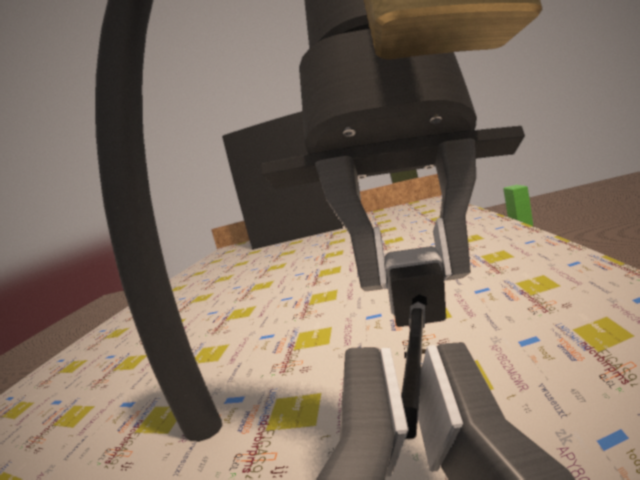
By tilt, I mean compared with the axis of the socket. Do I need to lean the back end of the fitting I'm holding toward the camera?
No.

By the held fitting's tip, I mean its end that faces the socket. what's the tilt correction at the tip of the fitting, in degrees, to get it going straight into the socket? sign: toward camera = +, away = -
+10°

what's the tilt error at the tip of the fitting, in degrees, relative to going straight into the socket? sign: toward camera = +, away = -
-10°

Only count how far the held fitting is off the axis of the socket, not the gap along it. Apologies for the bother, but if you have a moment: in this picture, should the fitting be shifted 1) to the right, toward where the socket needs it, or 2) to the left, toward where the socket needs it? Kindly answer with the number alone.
1

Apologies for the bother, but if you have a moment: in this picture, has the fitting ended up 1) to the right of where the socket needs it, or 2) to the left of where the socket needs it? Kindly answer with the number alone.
2

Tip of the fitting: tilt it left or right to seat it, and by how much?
Left by 5°

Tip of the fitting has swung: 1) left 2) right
2

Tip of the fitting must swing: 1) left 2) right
1
